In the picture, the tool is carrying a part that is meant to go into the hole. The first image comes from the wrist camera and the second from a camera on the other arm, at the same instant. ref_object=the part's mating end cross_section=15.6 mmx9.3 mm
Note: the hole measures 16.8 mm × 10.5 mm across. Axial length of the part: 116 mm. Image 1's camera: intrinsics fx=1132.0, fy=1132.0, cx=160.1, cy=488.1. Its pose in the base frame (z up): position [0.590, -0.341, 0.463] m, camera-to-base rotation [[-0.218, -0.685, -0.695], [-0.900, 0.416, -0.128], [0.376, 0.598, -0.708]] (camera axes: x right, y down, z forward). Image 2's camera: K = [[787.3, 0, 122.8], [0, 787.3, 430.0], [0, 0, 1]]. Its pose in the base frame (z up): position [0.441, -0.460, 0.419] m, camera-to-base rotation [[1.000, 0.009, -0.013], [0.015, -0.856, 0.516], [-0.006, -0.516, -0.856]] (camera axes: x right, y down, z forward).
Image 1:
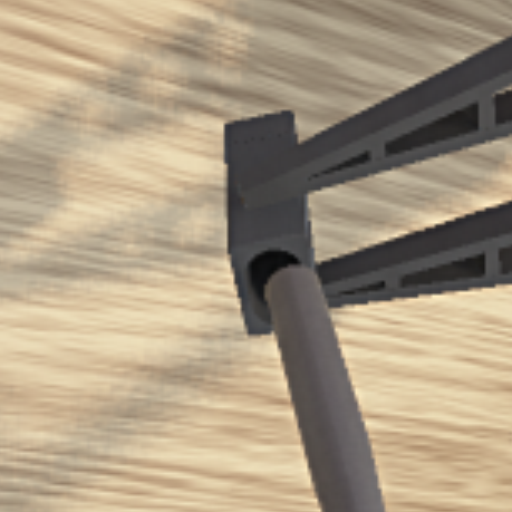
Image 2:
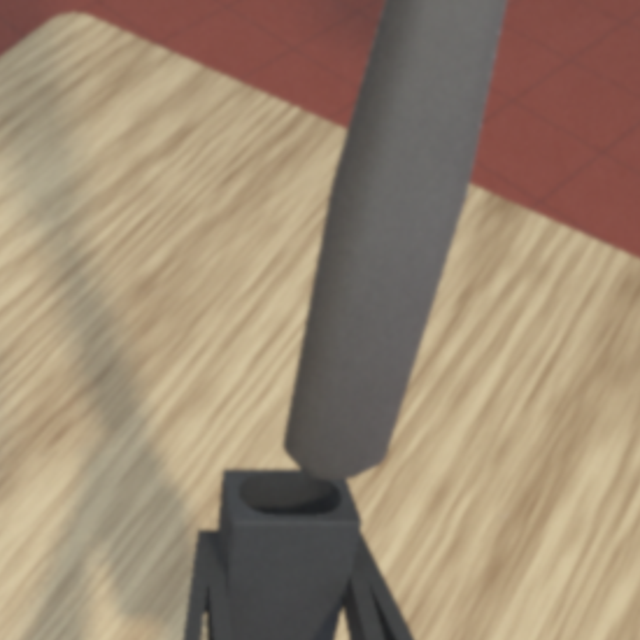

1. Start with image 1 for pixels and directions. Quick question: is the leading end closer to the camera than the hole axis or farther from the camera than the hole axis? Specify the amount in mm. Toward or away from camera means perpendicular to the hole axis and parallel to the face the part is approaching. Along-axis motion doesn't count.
4.9 mm closer

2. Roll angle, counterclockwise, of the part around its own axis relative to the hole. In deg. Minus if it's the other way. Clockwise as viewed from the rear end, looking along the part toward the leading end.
0

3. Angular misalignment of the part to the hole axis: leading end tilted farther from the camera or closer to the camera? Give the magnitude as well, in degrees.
1° farther

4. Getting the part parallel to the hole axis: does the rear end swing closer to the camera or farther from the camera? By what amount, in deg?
1° farther

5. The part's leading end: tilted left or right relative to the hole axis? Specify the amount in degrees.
6° left

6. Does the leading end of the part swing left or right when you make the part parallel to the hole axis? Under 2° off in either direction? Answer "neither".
Right
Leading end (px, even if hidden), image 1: (292, 290)
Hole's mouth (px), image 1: (276, 288)
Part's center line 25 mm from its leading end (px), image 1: (317, 379)
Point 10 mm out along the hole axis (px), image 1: (279, 321)
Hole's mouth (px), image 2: (289, 493)
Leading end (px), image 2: (329, 466)
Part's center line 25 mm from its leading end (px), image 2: (363, 330)
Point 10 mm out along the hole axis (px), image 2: (297, 444)
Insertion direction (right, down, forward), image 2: [0.00, 0.82, 0.57]
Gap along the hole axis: 8.1 mm
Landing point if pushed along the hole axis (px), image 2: (322, 506)
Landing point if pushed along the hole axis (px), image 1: (289, 264)

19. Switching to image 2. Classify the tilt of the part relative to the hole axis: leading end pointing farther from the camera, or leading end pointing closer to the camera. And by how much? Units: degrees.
6° farther
